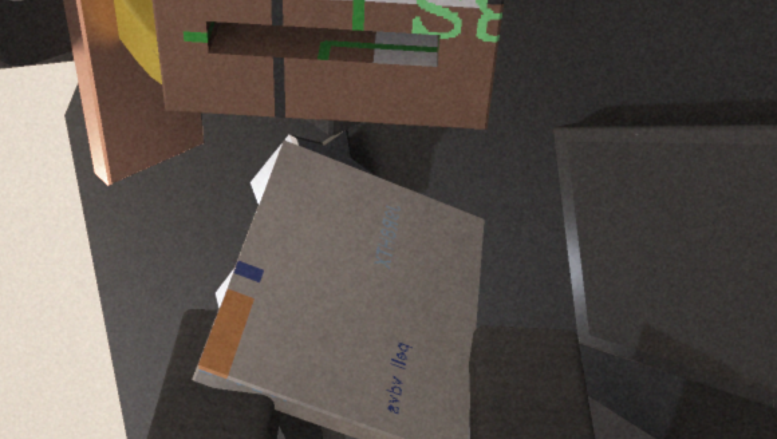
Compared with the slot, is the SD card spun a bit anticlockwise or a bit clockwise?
clockwise
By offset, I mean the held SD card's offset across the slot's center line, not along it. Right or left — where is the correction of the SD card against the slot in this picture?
Left
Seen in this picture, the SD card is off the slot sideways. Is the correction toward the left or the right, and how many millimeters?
Toward the left, 8.4 mm
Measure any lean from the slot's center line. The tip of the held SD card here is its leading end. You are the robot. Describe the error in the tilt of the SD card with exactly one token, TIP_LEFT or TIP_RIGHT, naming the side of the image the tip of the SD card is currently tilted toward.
TIP_RIGHT
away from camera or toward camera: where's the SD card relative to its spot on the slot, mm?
away from camera, 11.2 mm
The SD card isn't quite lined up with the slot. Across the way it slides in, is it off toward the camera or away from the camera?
away
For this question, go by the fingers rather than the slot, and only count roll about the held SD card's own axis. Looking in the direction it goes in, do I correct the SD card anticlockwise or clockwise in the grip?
anticlockwise
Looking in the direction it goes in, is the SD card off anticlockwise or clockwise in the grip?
clockwise
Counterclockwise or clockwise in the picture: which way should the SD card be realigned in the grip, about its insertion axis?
counterclockwise
